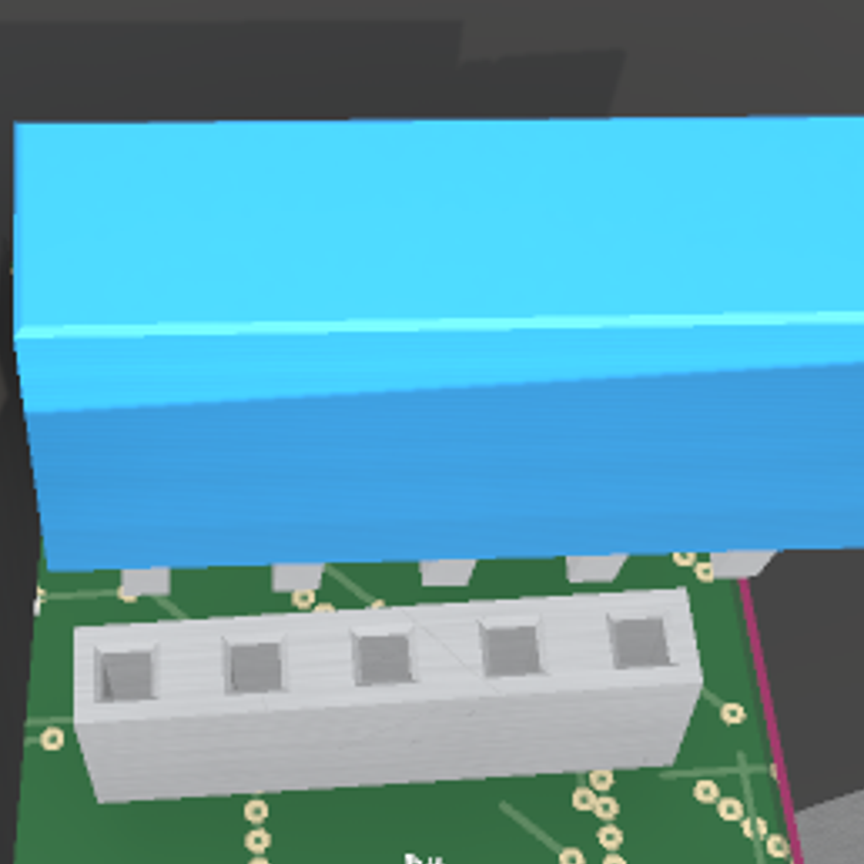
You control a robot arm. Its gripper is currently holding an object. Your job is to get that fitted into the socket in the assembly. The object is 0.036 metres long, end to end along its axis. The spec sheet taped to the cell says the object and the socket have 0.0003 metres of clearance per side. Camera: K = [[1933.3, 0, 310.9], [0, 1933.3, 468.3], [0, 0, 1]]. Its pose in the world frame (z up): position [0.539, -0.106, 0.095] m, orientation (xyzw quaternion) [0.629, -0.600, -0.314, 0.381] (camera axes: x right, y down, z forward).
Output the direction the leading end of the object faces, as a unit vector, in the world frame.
[-0.99, -0.02, -0.13]

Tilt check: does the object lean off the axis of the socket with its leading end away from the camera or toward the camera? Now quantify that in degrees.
7° away

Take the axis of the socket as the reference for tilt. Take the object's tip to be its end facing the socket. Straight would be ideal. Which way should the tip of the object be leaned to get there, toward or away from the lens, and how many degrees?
Toward the lens, 7°

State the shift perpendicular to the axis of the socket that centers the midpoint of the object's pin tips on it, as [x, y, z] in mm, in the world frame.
[-0.3, 2.7, -2.5]

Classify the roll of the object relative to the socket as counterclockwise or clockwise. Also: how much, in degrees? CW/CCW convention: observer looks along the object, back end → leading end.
0°

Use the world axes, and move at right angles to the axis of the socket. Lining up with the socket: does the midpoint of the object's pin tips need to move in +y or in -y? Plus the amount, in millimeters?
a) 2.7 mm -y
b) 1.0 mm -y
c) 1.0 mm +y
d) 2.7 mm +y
d

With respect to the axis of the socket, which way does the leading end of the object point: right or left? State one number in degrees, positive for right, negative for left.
-6

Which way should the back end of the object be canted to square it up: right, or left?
It should be canted left.

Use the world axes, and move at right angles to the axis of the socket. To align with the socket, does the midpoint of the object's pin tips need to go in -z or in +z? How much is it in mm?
2.5 mm -z

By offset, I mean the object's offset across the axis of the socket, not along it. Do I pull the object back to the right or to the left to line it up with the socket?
left

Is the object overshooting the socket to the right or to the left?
right

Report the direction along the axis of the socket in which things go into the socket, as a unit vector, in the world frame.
[-0.99, -0.10, 0.00]

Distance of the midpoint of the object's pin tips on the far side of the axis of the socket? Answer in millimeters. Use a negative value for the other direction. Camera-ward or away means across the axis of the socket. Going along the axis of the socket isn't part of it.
-2.1

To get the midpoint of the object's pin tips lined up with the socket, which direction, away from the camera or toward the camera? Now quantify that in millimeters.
2.1 mm away

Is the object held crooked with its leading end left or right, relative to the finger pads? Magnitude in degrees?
5° left
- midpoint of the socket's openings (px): [384, 654]
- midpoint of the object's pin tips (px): [442, 565]
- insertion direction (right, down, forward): [0.02, 0.51, 0.86]
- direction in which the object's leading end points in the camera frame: [-0.07, 0.40, 0.91]
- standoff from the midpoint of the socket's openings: 16.2 mm
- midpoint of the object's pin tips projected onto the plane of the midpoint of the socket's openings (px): [432, 689]
